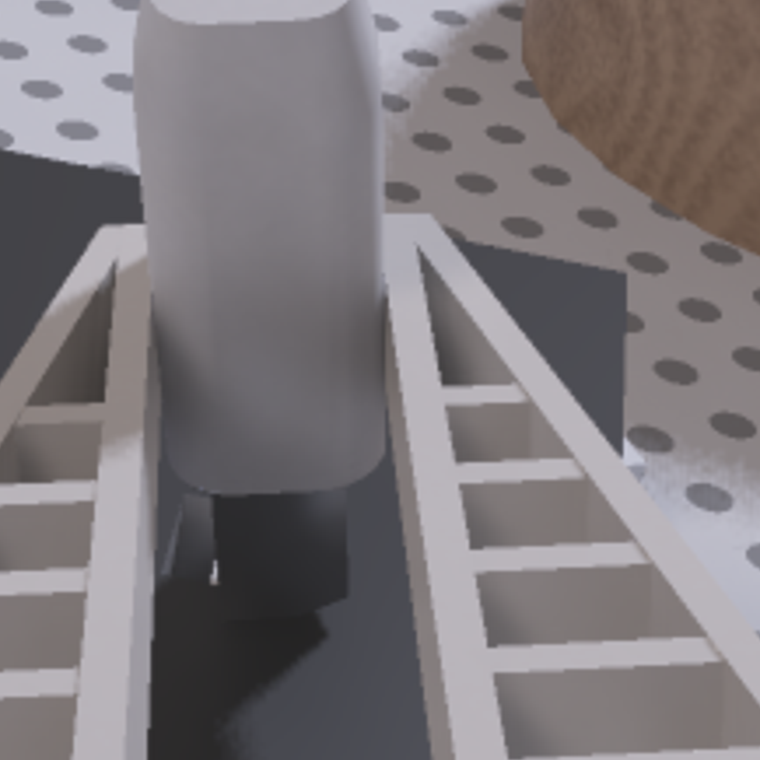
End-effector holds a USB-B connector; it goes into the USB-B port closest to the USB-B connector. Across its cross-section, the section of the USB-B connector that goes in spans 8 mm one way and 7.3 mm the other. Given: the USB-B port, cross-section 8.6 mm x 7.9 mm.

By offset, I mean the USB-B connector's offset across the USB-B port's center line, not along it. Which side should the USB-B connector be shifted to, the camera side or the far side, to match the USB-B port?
The far side, 3.6 mm.
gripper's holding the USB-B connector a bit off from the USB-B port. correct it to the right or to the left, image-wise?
to the left
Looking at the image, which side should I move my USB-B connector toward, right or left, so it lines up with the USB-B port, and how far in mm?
Left, 2.8 mm
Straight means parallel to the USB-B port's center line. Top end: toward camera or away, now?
toward
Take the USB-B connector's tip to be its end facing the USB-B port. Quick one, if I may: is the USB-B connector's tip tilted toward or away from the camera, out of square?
Away
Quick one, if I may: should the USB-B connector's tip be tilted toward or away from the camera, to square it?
Toward
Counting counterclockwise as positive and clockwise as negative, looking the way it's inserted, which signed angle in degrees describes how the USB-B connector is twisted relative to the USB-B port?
10°
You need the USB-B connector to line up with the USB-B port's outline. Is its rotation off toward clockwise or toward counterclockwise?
It's off toward counterclockwise.
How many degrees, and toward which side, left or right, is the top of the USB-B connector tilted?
9 degrees, left
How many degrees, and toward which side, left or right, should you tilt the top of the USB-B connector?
9 degrees, right
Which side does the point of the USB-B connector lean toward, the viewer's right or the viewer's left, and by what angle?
The viewer's right, 9°
